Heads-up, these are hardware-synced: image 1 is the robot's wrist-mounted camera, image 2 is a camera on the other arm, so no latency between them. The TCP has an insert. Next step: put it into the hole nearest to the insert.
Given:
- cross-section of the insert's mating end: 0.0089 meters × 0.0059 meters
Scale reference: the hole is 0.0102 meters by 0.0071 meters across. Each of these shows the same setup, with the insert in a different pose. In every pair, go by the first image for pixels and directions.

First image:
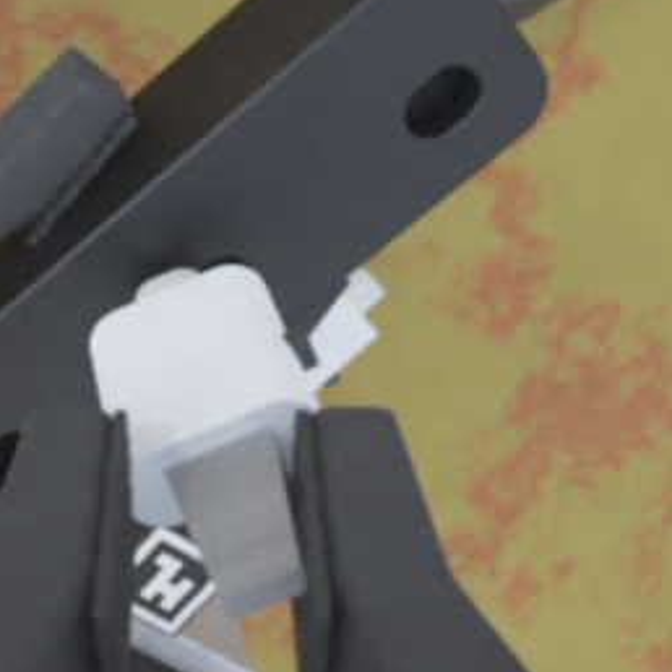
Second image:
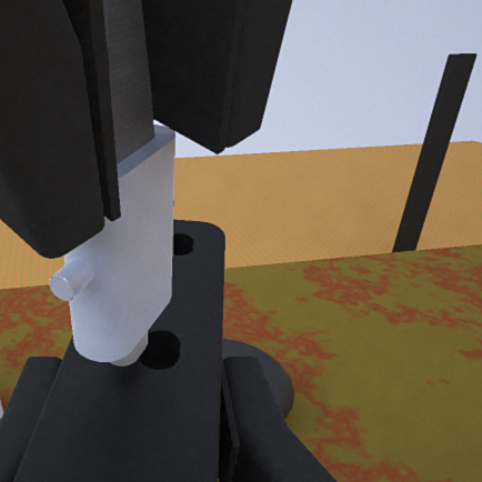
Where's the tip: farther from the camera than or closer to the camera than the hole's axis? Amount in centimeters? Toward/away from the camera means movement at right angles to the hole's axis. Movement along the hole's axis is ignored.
closer, 0.34 cm
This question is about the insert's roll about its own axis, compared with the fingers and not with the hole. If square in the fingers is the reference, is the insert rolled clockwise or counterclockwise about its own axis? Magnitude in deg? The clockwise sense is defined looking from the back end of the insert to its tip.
counterclockwise, 21°
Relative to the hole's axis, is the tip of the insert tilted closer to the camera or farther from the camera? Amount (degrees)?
0°
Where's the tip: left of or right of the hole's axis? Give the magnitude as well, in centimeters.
left, 0.56 cm
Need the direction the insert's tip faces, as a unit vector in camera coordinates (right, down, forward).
[-0.16, -0.42, 0.89]

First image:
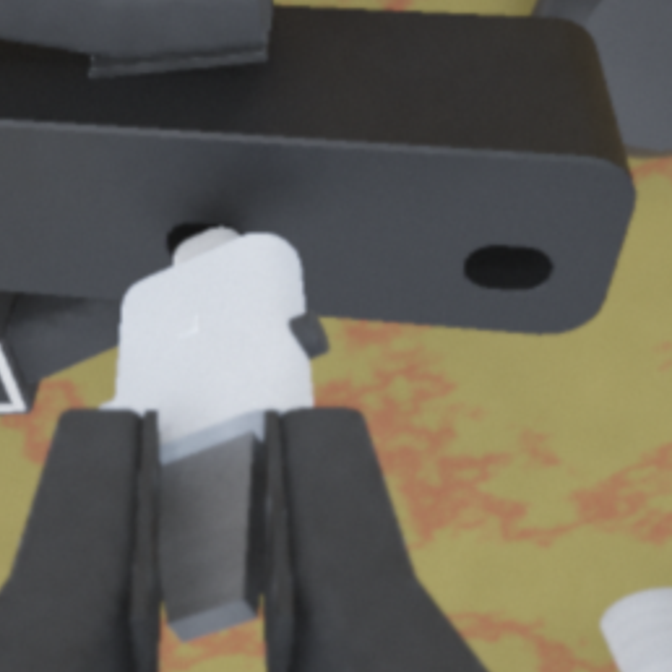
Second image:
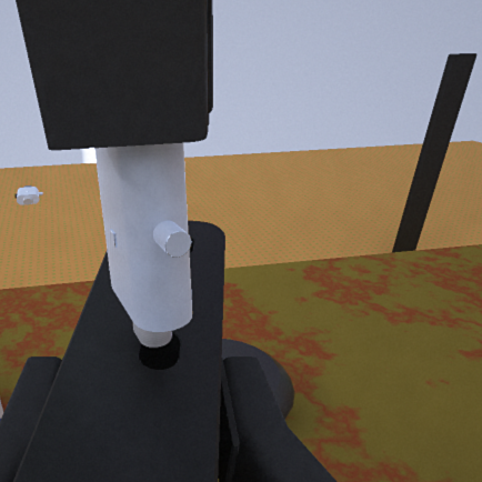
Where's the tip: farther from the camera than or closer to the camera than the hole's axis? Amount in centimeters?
closer, 0.16 cm
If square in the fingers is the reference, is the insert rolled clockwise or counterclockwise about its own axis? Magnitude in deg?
counterclockwise, 28°
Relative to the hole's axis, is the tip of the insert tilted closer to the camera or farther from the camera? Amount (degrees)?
farther, 7°
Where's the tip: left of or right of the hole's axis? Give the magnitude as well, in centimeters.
right, 0.06 cm
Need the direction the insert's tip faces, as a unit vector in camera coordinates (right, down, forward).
[0.02, -0.57, 0.82]

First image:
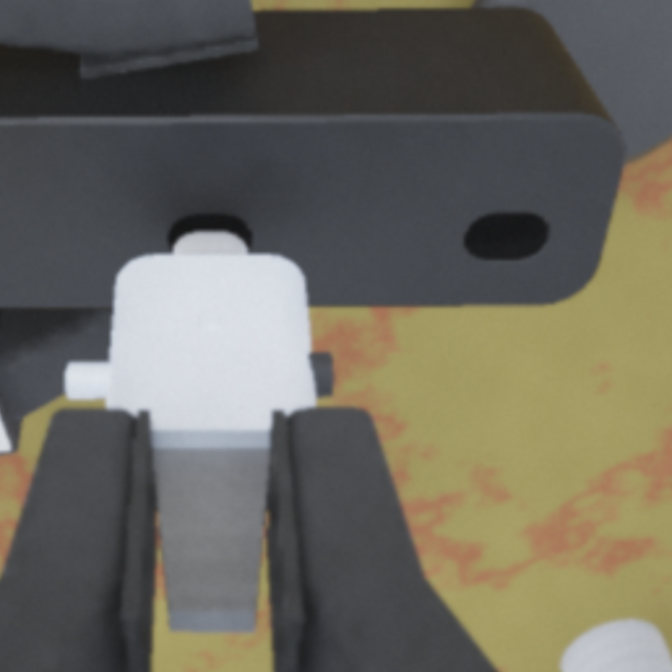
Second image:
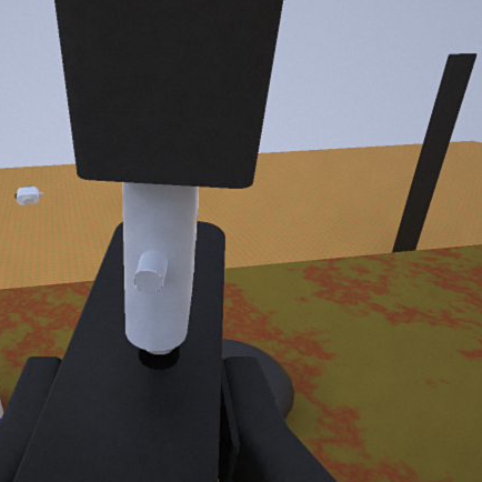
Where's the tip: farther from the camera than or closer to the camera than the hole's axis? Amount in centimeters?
0.00 cm
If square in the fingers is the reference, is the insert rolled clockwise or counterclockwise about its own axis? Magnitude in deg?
0°
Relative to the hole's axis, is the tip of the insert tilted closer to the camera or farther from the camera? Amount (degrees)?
0°
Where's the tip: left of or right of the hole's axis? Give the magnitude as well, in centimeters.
0.00 cm
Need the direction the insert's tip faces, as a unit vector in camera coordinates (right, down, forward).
[0.02, -0.57, 0.82]
